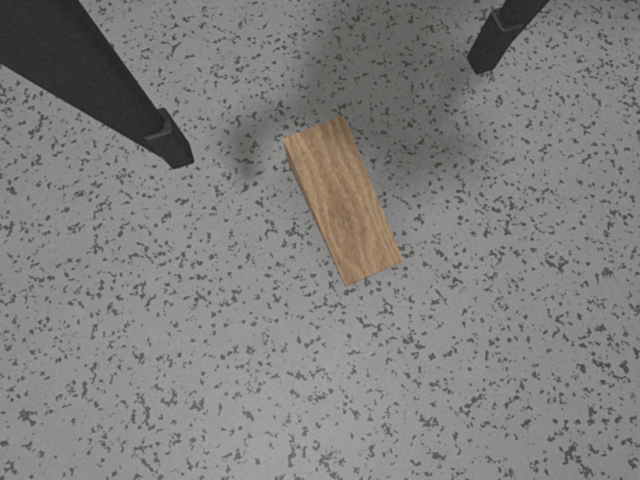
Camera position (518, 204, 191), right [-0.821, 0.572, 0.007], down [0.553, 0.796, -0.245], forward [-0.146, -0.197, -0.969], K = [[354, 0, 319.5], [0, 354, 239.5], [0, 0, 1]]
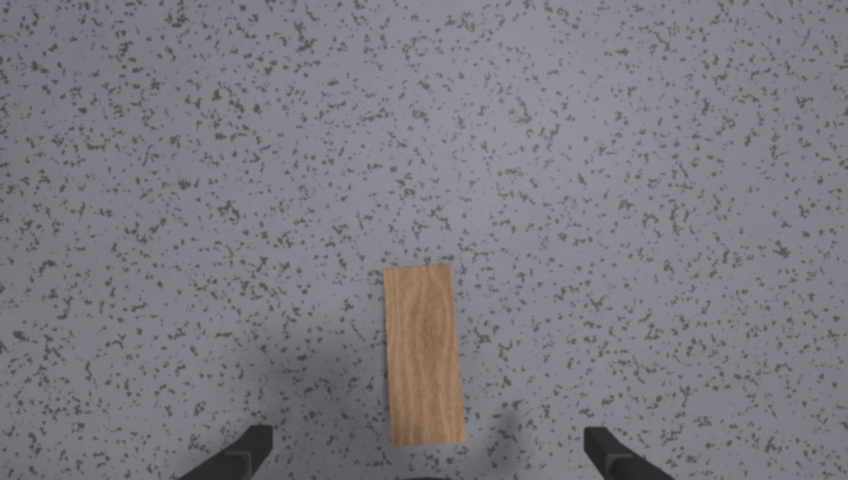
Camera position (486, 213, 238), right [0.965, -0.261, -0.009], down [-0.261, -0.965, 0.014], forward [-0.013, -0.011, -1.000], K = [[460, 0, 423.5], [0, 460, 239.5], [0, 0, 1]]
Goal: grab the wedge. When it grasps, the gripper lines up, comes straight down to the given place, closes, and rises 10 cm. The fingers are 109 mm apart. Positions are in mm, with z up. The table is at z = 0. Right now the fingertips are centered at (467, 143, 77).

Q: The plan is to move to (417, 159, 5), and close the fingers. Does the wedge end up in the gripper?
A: No.

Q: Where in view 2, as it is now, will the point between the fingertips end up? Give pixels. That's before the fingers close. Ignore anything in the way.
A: (324, 370)

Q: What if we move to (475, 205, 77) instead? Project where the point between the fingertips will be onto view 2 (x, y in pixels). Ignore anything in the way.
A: (403, 262)

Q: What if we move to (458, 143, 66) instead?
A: (404, 432)

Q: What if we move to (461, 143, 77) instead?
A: (409, 442)

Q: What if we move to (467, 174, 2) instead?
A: (412, 316)
